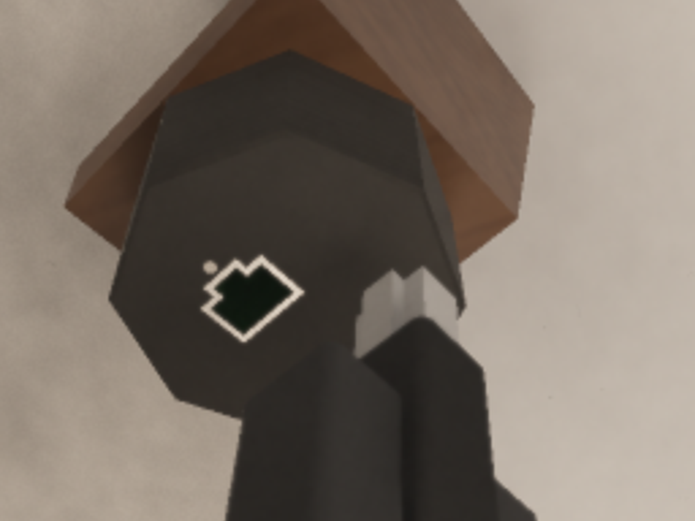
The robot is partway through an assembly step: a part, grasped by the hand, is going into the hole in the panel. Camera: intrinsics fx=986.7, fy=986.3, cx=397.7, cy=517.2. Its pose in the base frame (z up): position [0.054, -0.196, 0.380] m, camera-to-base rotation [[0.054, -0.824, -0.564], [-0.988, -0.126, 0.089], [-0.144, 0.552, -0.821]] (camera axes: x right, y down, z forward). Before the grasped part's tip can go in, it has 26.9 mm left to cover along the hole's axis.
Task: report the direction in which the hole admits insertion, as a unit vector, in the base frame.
[0.20, 0.20, -0.96]
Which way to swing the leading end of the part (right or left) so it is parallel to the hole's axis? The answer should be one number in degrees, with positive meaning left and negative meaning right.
3
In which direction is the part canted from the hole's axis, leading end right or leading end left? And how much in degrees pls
right, 3°
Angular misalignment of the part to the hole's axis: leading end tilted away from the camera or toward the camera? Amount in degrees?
0°
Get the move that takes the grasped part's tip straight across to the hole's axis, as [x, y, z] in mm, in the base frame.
[-17.3, 22.5, 1.0]
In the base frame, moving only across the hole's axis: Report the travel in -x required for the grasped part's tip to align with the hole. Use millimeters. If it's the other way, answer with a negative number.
17
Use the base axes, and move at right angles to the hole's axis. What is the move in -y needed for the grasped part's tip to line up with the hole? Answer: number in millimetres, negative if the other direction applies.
-23
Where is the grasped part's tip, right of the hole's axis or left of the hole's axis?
right
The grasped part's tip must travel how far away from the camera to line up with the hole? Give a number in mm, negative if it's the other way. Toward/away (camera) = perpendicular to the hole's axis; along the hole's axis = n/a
18
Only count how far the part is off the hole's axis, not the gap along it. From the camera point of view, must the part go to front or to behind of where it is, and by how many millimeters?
To behind, 18 mm
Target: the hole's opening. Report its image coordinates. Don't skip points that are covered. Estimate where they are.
[252, 300]
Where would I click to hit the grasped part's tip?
[406, 307]
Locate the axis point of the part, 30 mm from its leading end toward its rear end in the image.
[407, 461]
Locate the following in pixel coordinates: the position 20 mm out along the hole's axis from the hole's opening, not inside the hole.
[244, 377]
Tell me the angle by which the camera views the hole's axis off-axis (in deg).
34°
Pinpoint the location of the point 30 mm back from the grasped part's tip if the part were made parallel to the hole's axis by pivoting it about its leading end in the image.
[420, 463]
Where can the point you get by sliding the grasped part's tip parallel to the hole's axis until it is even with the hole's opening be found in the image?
[396, 204]
